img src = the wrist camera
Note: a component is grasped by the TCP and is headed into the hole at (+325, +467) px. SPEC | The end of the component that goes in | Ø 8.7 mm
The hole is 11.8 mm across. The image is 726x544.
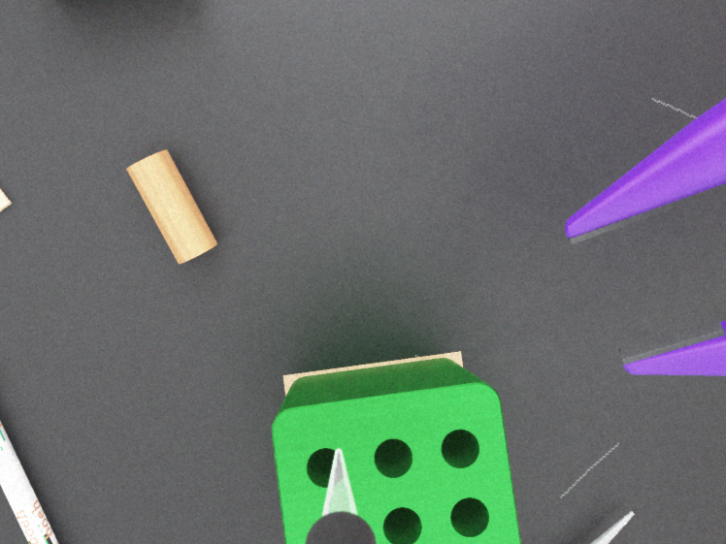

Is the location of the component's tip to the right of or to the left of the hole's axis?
Right
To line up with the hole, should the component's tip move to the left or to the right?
Left
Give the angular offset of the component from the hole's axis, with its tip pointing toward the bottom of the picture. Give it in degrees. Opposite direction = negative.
-5
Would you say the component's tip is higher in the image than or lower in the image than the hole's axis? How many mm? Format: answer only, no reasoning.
12 mm higher
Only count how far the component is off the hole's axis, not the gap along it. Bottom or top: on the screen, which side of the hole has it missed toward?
top
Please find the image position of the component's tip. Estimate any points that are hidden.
(338, 451)
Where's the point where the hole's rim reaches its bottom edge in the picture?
(325, 487)
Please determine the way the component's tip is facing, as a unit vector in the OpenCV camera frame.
[-0.03, -0.03, 1.00]
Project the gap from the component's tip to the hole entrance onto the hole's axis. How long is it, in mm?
Hard to tell when looking along the axis: about 16 to 38 mm. A look from the side would settle it.
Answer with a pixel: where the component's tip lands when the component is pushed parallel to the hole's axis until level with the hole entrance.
(338, 426)
